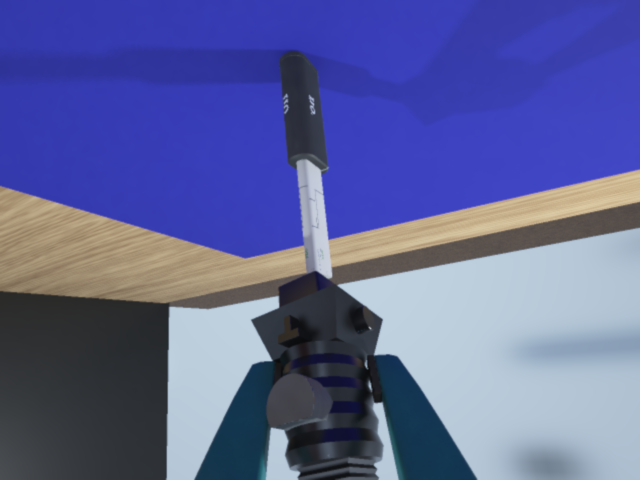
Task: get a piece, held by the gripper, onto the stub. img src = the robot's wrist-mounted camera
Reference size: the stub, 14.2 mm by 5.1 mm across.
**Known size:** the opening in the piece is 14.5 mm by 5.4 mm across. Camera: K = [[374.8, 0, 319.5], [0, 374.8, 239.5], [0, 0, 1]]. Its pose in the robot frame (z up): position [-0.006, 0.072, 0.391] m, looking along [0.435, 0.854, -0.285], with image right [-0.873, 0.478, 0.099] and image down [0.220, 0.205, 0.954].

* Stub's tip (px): [319, 276]
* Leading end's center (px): [316, 292]
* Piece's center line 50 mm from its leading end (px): [335, 445]
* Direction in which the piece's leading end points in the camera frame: [-0.11, -0.79, 0.60]
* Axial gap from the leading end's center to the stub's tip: 6.4 mm
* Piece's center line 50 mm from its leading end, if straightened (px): [331, 443]
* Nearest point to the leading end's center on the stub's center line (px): [321, 292]
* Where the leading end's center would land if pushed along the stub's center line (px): [314, 275]
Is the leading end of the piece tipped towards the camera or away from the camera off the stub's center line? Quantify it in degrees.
Away, 21°
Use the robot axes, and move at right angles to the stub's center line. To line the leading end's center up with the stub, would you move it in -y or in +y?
+y
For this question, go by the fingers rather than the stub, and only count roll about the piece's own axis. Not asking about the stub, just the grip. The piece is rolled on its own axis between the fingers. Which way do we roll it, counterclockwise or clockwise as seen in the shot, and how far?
Clockwise, 31°
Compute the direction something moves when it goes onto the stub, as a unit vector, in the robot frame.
[0.00, 0.00, -1.00]
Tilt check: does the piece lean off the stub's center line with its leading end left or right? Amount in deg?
Left, 1°
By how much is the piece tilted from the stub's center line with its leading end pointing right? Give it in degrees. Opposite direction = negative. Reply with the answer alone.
-1
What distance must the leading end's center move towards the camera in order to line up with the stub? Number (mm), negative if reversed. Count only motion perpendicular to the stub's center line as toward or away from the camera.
-3.1
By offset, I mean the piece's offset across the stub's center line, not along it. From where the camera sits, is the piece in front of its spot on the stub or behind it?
in front
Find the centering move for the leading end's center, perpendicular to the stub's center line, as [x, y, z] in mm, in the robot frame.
[-0.2, 3.6, 0.0]
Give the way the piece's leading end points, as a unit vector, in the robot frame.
[0.19, 0.30, -0.94]
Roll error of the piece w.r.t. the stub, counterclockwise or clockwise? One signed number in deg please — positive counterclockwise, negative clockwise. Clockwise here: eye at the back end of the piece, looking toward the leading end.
2
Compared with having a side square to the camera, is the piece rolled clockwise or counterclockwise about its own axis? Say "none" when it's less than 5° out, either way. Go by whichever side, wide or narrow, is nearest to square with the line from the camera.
Counterclockwise
